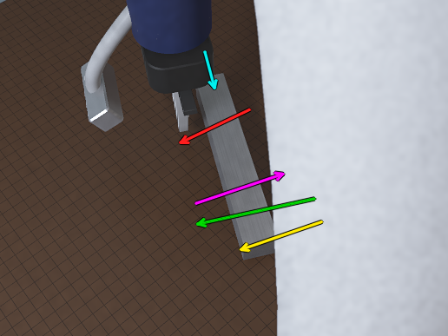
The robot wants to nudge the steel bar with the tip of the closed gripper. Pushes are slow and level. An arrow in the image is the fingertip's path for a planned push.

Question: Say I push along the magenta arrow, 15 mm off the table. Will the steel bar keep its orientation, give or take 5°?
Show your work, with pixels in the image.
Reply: The push goes from (196, 203) to (282, 174).
In the image, it goes mostly right.
The center of mass is at (232, 158).
The push's line passes below the center of mass.
Pushing right, below the center of mass, turns it counterclockwise.
Answer: No
